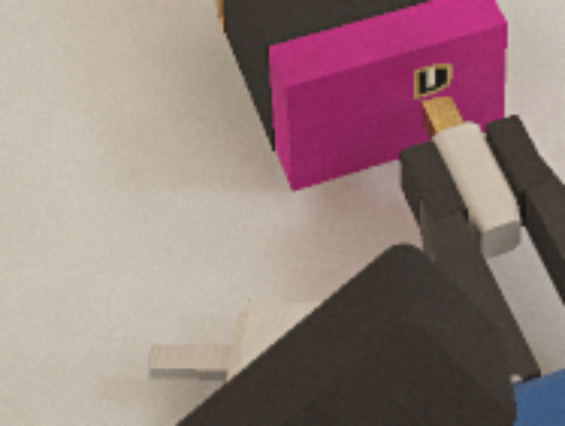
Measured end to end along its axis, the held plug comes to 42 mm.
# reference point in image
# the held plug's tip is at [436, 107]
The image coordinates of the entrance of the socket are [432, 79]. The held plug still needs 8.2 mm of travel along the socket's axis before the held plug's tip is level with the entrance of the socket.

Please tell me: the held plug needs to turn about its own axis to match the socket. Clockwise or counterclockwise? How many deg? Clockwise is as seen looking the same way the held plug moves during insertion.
Hard to tell from this view: somewhere between 12.0 degrees clockwise and 23.0 degrees counterclockwise. I'd look again from closer, or from another side.
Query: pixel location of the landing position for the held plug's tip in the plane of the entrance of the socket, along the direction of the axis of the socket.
[424, 83]
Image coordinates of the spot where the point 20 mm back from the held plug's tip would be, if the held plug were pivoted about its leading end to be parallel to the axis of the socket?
[466, 168]
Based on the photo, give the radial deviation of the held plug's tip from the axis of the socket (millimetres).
2.2
